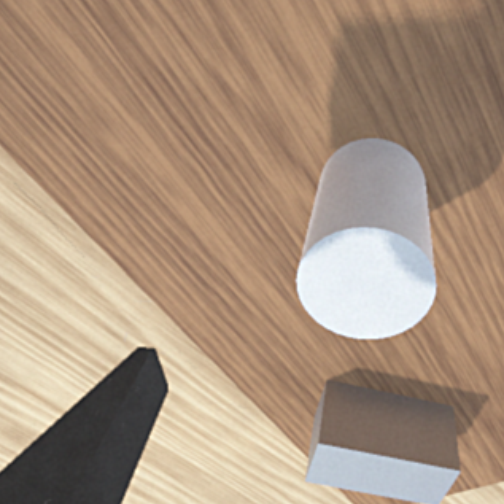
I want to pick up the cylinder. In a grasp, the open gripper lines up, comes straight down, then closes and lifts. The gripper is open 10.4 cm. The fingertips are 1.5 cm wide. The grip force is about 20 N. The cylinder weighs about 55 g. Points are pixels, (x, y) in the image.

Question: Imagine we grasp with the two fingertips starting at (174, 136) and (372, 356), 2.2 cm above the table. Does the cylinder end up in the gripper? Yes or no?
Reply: No
